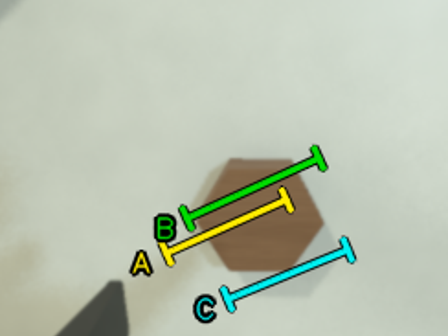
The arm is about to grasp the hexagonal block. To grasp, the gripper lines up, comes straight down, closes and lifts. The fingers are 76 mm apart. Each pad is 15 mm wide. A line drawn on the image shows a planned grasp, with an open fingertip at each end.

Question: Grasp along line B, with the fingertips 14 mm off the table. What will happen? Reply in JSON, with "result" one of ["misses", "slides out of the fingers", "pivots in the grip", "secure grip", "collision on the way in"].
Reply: {"result": "secure grip"}
